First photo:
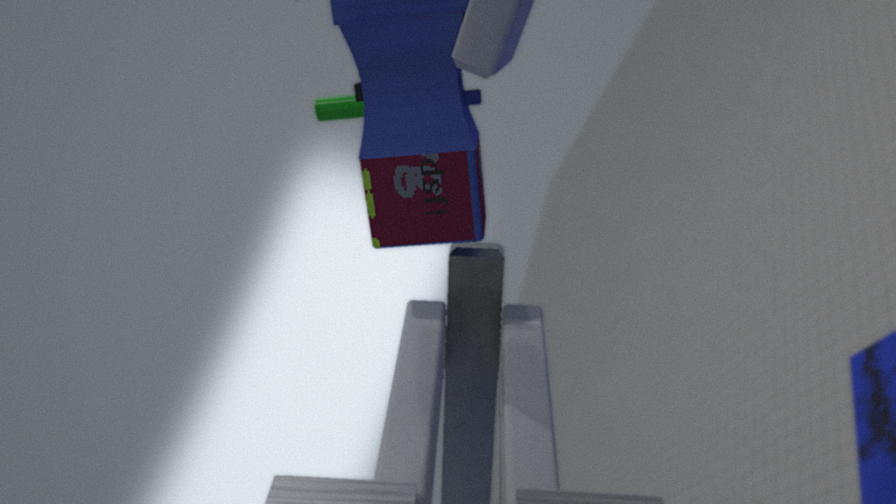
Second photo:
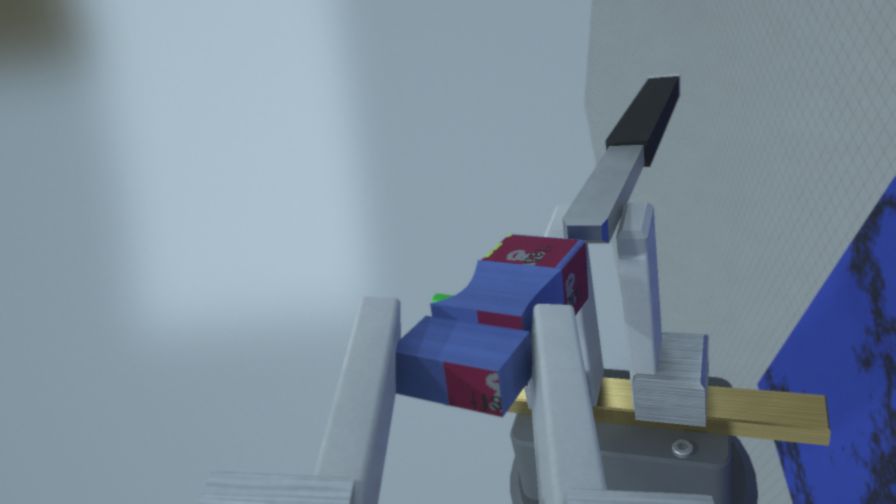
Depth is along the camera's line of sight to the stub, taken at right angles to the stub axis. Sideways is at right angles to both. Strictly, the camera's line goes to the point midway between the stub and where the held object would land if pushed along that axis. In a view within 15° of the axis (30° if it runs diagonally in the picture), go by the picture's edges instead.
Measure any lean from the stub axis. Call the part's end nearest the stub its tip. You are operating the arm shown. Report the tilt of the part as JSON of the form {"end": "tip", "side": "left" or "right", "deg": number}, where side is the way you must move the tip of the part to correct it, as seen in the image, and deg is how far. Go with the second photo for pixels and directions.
{"end": "tip", "side": "left", "deg": 6}
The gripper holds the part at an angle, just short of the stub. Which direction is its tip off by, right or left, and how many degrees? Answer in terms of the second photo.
Right, 6 degrees
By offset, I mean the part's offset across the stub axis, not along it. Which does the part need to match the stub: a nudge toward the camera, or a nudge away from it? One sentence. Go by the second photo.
It needs a nudge toward the camera.
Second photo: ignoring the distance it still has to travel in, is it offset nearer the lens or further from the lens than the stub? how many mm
further from the lens, 8.9 mm
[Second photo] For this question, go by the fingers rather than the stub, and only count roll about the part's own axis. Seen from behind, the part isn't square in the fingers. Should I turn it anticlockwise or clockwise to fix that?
clockwise
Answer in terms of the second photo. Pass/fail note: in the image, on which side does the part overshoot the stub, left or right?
Left
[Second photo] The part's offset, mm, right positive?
-3.1 mm
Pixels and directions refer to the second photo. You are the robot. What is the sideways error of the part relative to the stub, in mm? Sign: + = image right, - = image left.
-3.1 mm
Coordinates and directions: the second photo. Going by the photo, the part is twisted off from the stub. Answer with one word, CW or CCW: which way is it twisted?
CW
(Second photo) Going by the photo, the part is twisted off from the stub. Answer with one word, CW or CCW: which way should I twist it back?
CCW
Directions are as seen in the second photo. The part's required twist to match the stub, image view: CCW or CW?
CCW
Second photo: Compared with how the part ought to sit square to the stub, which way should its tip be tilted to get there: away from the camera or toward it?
Away from the camera
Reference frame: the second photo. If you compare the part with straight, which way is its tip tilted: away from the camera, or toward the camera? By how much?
Toward the camera, 5 degrees
